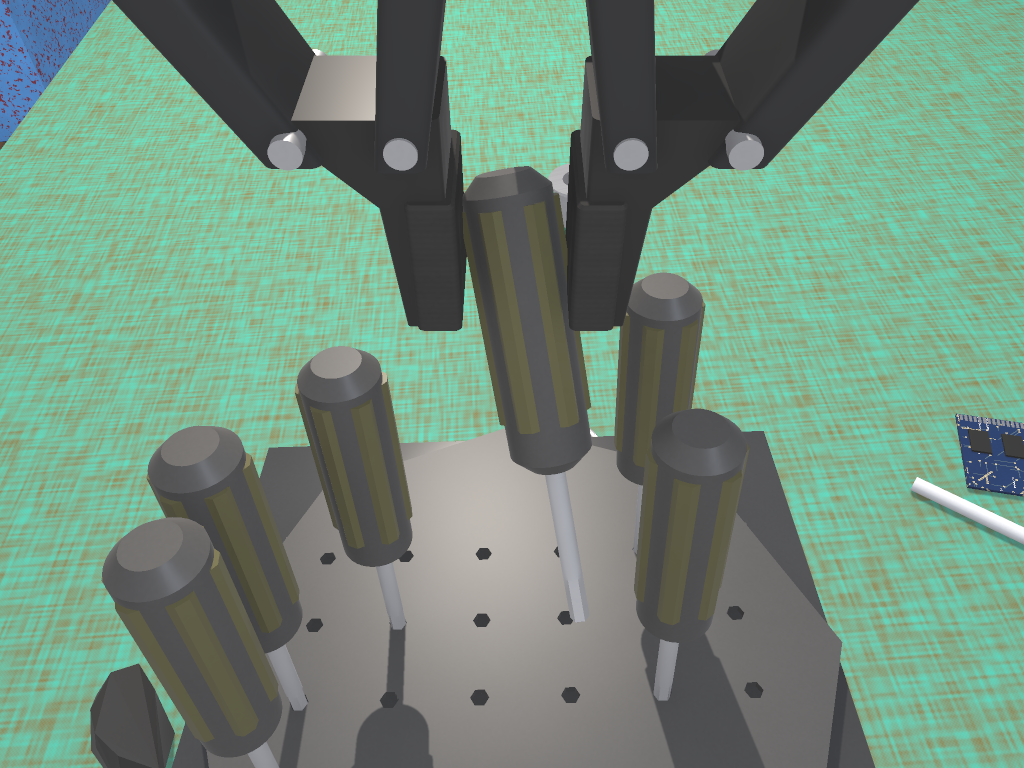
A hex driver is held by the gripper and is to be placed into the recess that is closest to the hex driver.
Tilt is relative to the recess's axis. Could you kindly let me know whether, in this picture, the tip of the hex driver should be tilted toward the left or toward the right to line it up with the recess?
The tip should be tilted toward the left.
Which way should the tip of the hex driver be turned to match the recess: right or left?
Left
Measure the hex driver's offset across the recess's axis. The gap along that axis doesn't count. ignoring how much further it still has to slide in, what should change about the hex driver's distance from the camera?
make it farther
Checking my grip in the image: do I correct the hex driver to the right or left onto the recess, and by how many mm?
Left, 2 mm
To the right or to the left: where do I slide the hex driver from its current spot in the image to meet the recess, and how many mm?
To the left, 2 mm
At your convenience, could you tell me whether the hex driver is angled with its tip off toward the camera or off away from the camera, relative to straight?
Toward
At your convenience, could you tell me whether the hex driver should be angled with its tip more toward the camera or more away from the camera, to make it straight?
Away
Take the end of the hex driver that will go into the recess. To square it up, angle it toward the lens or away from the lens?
Away from the lens
